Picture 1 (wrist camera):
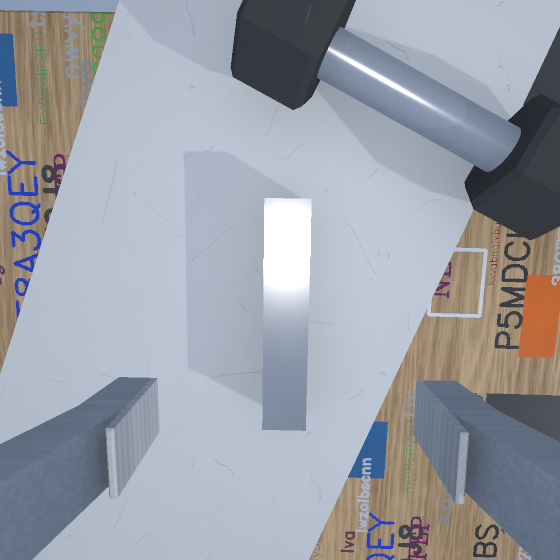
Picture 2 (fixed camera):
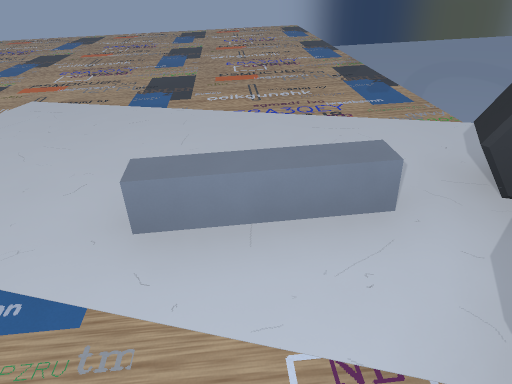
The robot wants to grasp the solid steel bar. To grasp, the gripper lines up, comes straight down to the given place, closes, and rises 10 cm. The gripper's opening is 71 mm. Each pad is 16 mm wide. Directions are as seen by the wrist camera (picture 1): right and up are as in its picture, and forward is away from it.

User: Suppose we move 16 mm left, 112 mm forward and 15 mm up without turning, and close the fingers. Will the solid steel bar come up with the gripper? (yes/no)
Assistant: yes

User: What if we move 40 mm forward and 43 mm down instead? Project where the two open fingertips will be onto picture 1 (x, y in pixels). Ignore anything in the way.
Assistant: [192, 482] and [377, 485]

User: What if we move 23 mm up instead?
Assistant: [159, 322] and [414, 324]
